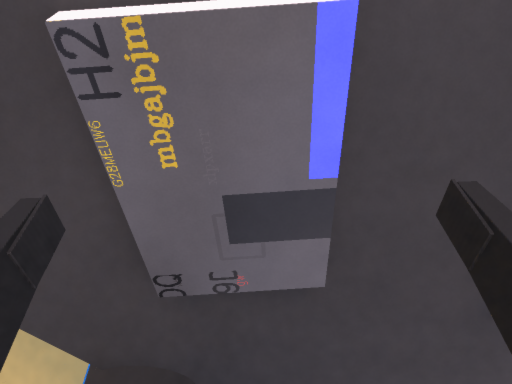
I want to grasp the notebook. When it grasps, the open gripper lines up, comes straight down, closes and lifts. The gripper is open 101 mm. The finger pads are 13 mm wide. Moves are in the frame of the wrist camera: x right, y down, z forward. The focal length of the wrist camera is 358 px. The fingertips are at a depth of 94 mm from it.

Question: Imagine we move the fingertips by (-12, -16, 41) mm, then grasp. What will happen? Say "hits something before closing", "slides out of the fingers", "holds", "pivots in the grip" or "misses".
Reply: holds

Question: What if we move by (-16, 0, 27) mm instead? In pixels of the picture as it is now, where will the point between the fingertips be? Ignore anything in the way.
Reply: (203, 202)

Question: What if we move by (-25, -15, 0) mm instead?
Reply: (157, 146)

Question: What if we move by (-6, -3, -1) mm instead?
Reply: (228, 192)

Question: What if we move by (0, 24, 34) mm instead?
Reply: (252, 267)

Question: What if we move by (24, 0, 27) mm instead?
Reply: (324, 202)

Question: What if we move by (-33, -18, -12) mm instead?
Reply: (105, 126)
